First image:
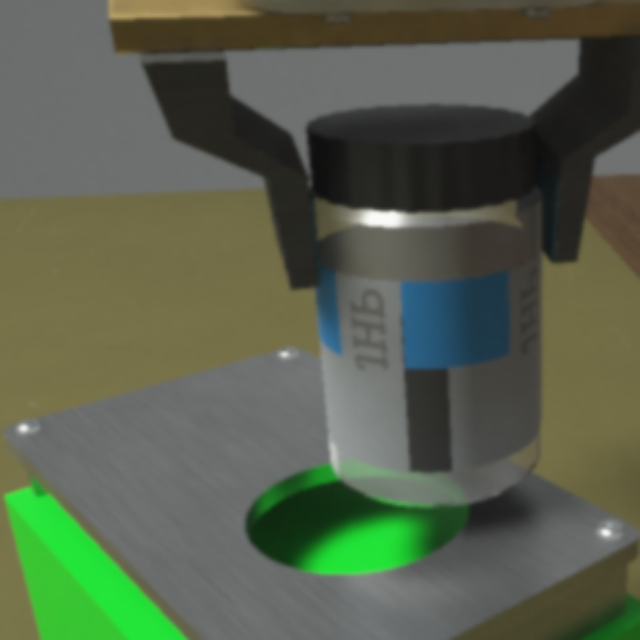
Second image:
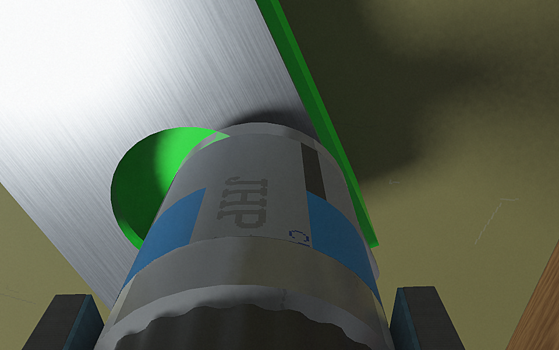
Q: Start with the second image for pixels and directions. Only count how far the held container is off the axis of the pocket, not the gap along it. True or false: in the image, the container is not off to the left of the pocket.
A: True
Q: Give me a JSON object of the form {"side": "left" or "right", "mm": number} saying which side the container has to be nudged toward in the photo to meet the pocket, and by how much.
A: {"side": "left", "mm": 17}
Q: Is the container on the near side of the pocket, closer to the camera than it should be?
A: Yes
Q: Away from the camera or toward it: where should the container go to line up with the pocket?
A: Away from it
